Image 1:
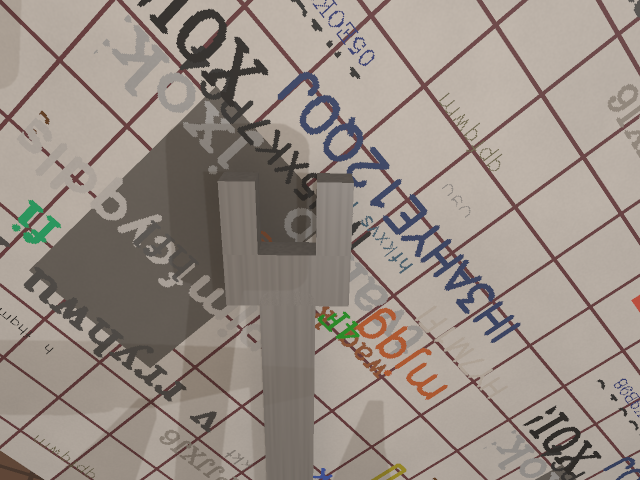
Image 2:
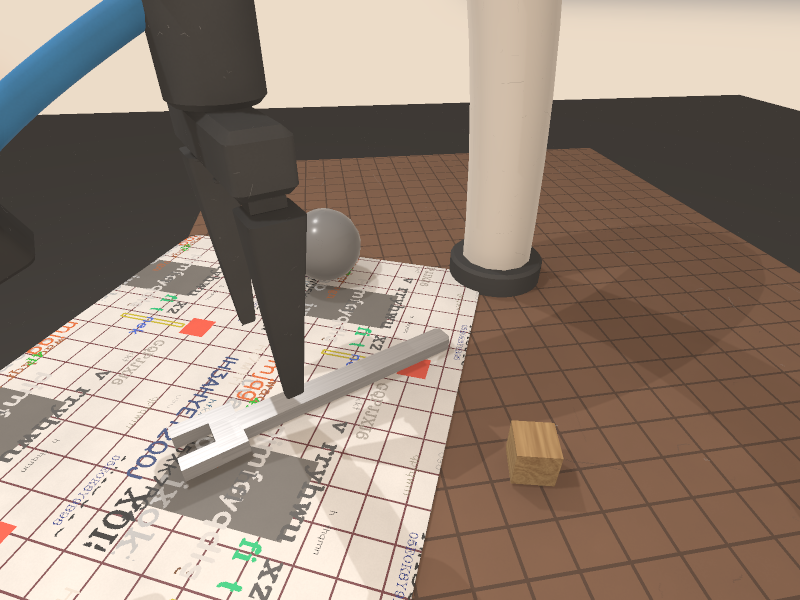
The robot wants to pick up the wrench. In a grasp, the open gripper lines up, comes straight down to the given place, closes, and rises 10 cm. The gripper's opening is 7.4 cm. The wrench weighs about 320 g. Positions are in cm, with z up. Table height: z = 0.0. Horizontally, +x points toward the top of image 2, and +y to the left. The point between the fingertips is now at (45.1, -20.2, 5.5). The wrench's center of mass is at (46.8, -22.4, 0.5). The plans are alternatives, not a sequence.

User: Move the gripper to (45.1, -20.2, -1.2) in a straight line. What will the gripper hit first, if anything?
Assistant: The table

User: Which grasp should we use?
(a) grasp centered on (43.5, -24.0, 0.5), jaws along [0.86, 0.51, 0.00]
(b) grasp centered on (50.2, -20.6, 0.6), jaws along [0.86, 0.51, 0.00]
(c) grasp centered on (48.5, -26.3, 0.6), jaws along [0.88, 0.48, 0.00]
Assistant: (c)

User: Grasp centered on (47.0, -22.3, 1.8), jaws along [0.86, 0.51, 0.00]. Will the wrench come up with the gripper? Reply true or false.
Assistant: false

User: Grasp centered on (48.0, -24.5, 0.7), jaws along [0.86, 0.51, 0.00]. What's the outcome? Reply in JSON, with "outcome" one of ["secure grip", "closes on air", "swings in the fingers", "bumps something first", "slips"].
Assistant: {"outcome": "secure grip"}

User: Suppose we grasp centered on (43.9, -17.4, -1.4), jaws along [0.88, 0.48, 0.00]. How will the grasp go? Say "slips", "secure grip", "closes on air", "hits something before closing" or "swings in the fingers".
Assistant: hits something before closing

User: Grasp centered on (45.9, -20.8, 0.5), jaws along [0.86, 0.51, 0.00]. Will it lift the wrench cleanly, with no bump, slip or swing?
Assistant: Yes.

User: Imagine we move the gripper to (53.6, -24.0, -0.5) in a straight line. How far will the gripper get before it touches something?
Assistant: About 8.4 cm

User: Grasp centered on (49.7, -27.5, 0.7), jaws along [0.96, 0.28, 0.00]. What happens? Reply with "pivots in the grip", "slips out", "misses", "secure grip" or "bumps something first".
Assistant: pivots in the grip
